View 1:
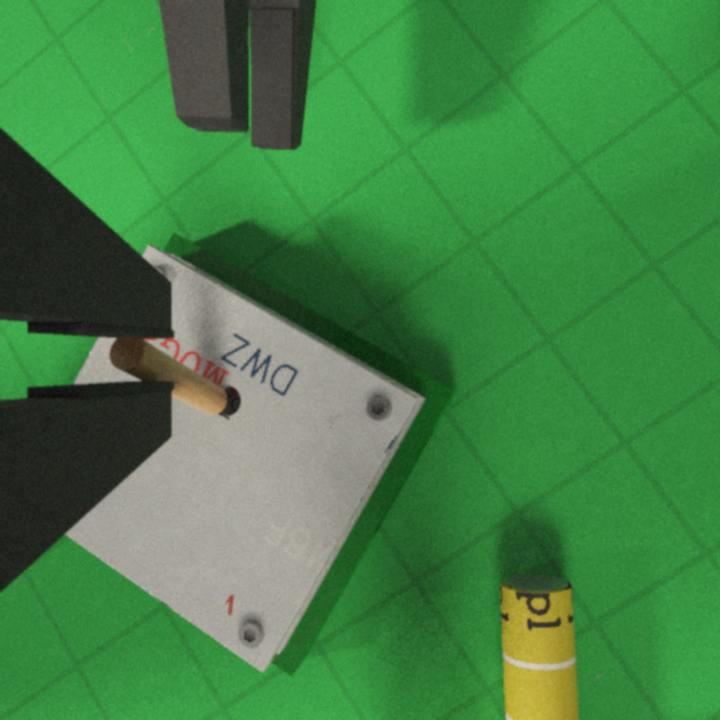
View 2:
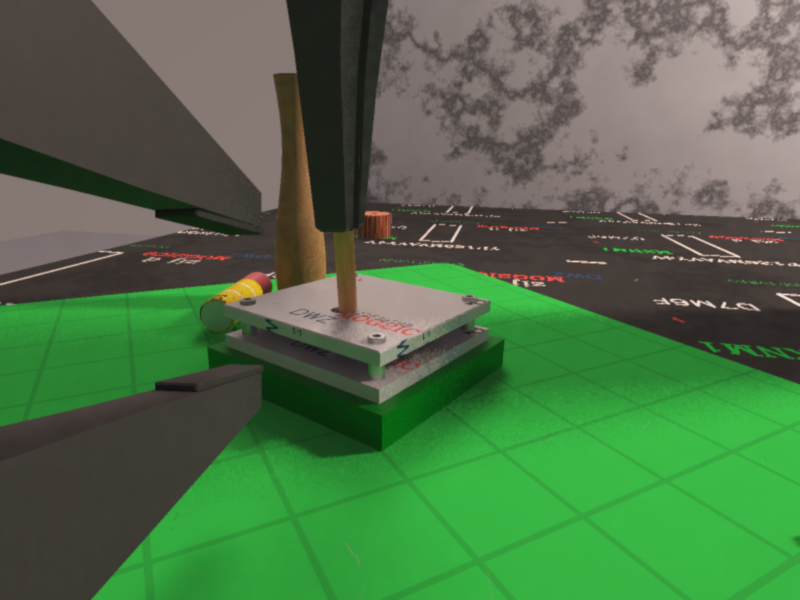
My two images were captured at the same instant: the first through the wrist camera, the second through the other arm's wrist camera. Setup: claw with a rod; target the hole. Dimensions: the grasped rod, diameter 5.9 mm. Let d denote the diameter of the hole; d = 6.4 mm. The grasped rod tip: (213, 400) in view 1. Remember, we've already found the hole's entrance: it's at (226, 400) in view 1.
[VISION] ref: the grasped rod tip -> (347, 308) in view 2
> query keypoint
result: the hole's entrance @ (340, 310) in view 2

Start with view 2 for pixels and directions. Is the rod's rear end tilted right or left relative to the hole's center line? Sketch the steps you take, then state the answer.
Tip at (347, 308)
20 mm back along its center line: (344, 249)
If it were straight, that would be at (347, 245)
The difference has a component of 2.9 px left
At about 3.34 px/mm, that's 2.9 / 3.34 = 0.9 mm
Its rear end leans asin(0.9 / 20) = 3° that way, so its tip points right
So: left
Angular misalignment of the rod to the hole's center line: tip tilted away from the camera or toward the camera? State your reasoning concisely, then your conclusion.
Tip at (347, 308)
20 mm back along its center line: (344, 249)
If it were straight, that would be at (347, 245)
The difference has a component of 2.5 px toward the camera
At about 0.6 px/mm, that's 2.5 / 0.6 = 4.2 mm
Its rear end leans asin(4.2 / 20) = 12° that way, so its tip points away from the camera
So: away
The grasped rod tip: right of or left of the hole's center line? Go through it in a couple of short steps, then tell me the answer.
Tip at (347, 308), hole at (340, 310)
Gap along the axis ≈ 0.8 mm
Pushed straight in, it lands at (347, 310)
Its miss has a component of 7.4 px right
Scale that way ≈ 3.18 px/mm
Offset = 7.4 / 3.18 = 2.3 mm
So: right
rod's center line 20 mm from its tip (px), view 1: (167, 374)
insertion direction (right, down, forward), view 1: [0.19, 0.06, 0.98]
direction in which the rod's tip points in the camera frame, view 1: [0.19, 0.28, 0.94]
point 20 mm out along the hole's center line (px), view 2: (339, 247)
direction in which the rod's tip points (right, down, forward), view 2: [0.00, 0.88, 0.48]
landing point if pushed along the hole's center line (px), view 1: (214, 400)
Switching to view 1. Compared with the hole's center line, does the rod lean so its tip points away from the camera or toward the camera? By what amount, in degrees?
0°
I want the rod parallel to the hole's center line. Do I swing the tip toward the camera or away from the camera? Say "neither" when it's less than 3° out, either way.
neither
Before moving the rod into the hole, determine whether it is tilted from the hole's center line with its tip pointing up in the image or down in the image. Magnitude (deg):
down, 12°
